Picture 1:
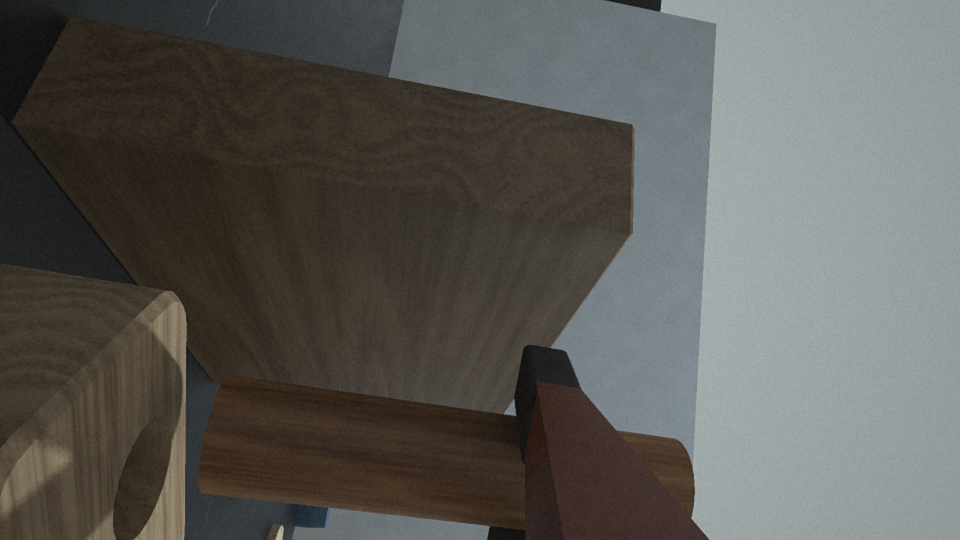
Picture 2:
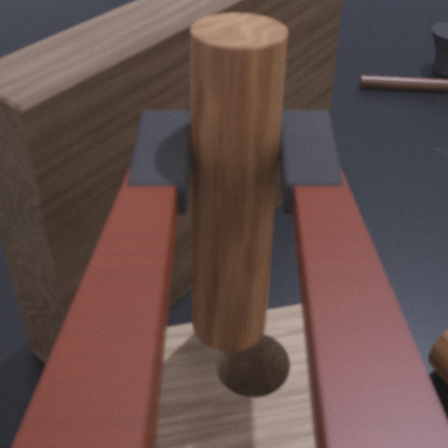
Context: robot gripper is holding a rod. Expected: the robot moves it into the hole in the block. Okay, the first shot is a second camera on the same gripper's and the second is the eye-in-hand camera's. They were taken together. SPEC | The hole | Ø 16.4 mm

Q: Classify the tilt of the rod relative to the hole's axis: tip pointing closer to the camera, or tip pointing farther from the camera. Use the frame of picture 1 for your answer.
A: closer
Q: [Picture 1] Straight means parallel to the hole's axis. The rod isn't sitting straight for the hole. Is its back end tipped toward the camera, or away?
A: Away
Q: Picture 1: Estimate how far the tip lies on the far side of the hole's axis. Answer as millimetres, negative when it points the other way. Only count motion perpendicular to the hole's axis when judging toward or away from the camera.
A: 2.0
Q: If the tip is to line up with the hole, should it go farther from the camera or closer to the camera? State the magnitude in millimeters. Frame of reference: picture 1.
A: closer, 2.0 mm
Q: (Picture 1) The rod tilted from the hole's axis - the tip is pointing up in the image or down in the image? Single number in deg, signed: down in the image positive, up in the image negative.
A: 1
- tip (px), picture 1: (217, 432)
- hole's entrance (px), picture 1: (144, 478)
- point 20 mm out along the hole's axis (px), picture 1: (296, 499)
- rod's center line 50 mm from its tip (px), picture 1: (558, 476)
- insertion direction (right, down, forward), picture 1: [-0.98, -0.17, -0.08]
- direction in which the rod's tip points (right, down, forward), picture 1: [-0.97, -0.17, -0.16]
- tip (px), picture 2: (229, 322)
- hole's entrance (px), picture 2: (252, 363)
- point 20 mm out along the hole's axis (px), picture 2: (255, 301)
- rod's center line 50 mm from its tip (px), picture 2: (235, 123)
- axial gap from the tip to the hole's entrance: 7.1 mm
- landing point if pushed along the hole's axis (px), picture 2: (228, 342)
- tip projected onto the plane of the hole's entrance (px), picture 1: (165, 425)
